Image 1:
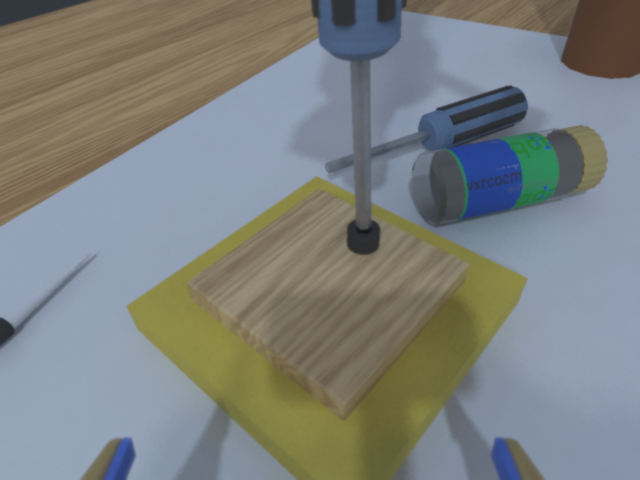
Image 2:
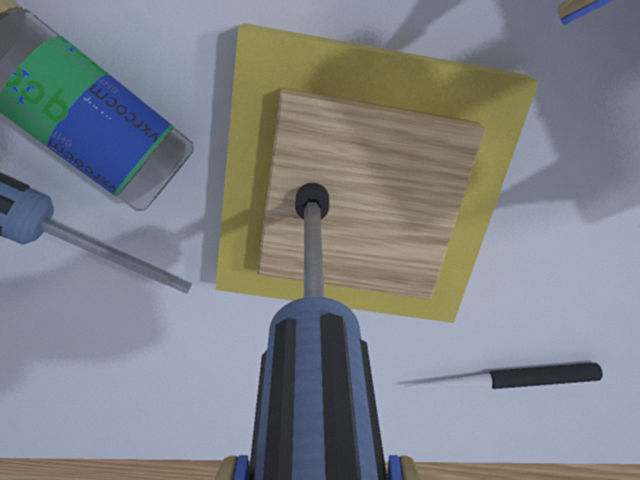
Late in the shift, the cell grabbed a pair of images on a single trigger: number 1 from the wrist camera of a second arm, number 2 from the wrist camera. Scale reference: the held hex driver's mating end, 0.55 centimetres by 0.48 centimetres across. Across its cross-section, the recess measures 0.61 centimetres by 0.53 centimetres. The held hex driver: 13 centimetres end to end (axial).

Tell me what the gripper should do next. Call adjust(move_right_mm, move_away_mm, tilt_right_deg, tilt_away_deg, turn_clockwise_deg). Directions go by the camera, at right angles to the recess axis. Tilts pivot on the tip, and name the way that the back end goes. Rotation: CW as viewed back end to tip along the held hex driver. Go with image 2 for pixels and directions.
adjust(-0.1, 0.0, -2, -2, 10)
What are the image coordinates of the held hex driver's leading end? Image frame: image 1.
(363, 225)
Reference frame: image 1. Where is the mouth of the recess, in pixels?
(363, 228)
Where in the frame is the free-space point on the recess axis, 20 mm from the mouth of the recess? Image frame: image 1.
(365, 182)
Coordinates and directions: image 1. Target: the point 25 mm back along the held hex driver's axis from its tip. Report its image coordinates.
(362, 167)
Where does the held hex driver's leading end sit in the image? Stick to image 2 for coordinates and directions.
(312, 208)
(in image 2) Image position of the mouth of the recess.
(312, 206)
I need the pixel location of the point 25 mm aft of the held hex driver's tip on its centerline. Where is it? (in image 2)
(312, 245)
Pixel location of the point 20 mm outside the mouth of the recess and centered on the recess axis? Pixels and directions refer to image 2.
(311, 232)
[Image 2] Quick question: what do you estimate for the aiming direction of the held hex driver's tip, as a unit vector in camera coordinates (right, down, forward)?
[-0.03, -0.50, 0.87]
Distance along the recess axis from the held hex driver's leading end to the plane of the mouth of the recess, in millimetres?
1 mm
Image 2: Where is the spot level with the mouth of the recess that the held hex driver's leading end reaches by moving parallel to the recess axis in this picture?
(312, 206)
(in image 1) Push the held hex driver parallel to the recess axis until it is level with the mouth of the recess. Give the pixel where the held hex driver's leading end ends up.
(363, 228)
